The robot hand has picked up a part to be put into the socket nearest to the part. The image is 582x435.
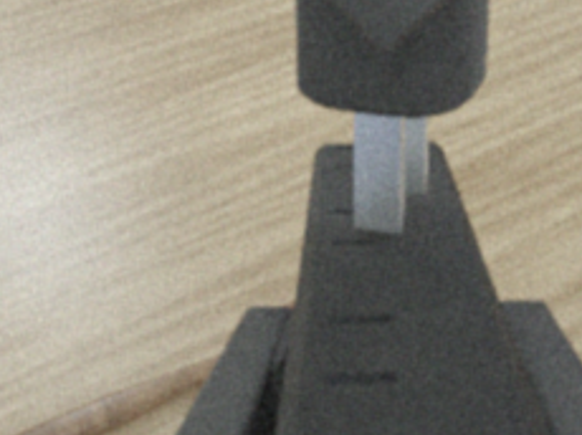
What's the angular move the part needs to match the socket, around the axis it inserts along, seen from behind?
19 degrees counterclockwise
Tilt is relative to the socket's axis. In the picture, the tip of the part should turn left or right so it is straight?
right
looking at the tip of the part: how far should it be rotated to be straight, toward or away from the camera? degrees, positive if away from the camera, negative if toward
-7°
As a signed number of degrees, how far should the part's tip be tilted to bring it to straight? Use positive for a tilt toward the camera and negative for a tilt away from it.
+7°
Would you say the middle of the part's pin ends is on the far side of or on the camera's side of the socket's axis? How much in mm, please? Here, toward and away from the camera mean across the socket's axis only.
3.1 mm to the far side
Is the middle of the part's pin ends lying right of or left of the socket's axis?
Right
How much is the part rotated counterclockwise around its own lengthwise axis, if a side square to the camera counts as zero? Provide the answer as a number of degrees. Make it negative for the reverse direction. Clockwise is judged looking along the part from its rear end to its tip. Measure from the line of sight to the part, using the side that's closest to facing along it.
-16
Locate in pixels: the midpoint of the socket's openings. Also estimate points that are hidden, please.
(356, 226)
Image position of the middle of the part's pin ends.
(391, 210)
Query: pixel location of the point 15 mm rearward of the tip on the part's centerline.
(393, 109)
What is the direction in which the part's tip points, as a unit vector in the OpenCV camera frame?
[-0.01, 0.96, 0.28]
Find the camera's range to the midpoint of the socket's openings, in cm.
13.6 cm
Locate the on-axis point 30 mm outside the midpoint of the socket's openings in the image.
(351, 7)
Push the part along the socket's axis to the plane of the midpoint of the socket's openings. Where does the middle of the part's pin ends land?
(392, 217)
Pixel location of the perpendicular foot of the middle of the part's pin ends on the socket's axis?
(356, 218)
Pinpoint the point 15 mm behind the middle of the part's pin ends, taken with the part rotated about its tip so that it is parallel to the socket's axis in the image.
(389, 105)
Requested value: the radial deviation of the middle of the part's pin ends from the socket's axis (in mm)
5.8
